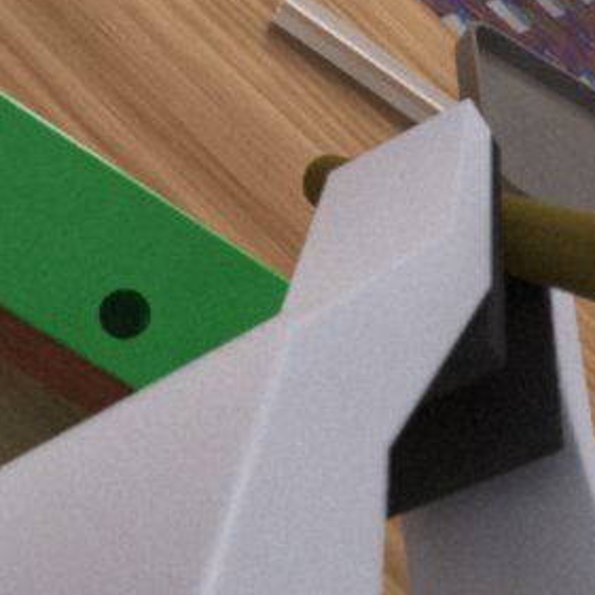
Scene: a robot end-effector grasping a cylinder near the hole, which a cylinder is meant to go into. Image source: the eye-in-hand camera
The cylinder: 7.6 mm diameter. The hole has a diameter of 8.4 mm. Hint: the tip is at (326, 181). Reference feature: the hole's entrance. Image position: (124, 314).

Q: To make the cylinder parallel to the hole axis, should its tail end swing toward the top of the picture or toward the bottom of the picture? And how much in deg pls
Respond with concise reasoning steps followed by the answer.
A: Tip at (326, 181)
50 mm back along its center line: (543, 242)
If it were straight, that would be at (440, 107)
The difference has a component of 126.8 px toward the bottom of the picture
At about 10.62 px/mm, that's 126.8 / 10.62 = 11.9 mm
Its tail end leans asin(11.9 / 50) = 14° that way, so its tip points toward the top of the picture
Final answer: up, 14 degrees
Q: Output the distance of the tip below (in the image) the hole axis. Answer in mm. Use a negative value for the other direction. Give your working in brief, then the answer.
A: Tip at (326, 181), hole at (124, 314)
Gap along the axis ≈ 43.6 mm
Pushed straight in, it lands at (272, 216)
Its miss has a component of 99.8 px toward the top of the picture
Scale that way ≈ 5.99 px/mm
Offset = 99.8 / 5.99 = 16.7 mm
Final answer: -16.7
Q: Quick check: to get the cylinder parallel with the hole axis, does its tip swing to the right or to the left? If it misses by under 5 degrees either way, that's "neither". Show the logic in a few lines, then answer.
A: Tip at (326, 181)
50 mm back along its center line: (543, 242)
If it were straight, that would be at (440, 107)
The difference has a component of 111.6 px to the right
At about 10.1 px/mm, that's 111.6 / 10.1 = 11.0 mm
Its tail end leans asin(11.0 / 50) = 13° that way, so its tip points to the left
Final answer: right
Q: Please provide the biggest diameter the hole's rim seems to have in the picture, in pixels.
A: 52 px
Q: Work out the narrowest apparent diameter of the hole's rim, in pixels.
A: 51 px
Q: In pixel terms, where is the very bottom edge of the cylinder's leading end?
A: (323, 203)
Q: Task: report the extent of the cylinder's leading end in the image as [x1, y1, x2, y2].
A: [305, 160, 345, 203]
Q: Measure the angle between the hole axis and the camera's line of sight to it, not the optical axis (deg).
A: 3 degrees
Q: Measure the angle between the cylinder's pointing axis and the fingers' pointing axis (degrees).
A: 38 degrees
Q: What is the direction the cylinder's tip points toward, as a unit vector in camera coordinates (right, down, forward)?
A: [-0.45, -0.17, 0.88]
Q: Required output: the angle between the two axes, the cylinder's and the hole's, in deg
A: 19 degrees
